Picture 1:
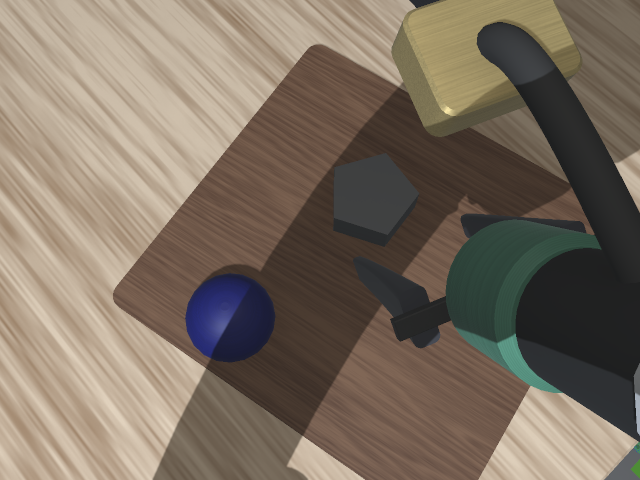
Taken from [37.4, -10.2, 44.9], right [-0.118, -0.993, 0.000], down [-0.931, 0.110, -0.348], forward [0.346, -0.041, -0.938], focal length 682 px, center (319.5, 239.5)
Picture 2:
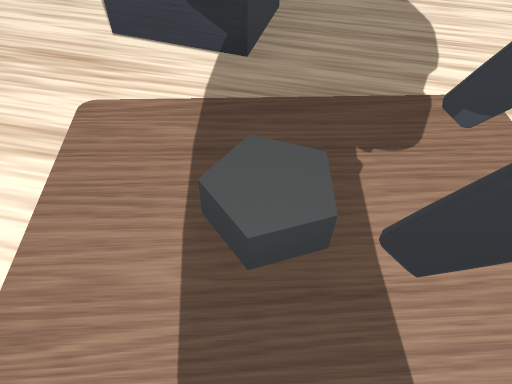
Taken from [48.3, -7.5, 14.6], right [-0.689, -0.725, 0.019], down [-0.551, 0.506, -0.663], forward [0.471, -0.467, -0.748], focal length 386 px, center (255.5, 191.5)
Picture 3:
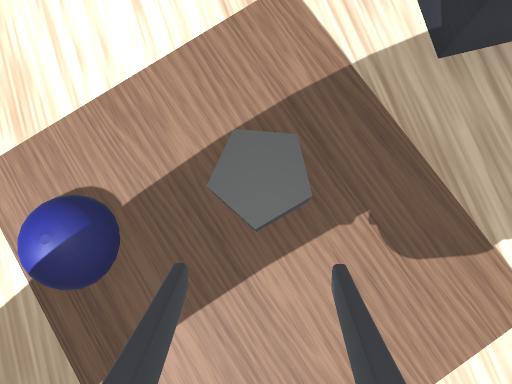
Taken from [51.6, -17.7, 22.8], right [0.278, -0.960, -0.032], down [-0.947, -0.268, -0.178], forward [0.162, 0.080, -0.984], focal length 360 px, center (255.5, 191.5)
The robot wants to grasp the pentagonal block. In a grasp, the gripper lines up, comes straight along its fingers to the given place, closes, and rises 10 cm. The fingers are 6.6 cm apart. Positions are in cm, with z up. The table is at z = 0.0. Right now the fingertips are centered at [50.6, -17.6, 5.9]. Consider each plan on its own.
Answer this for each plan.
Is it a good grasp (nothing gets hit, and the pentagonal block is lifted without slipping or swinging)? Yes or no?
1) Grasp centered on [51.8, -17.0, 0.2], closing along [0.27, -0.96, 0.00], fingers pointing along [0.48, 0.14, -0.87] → No
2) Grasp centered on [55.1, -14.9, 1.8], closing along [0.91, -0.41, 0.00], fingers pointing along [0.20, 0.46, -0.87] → No
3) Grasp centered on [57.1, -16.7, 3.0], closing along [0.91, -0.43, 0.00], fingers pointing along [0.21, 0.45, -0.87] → No
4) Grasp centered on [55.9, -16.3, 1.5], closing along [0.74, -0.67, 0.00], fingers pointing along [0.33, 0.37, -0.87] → Yes
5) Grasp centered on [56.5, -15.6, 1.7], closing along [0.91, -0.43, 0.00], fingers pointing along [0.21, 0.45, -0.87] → Yes
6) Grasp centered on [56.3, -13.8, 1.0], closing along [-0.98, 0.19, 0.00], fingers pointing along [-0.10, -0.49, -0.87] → Yes
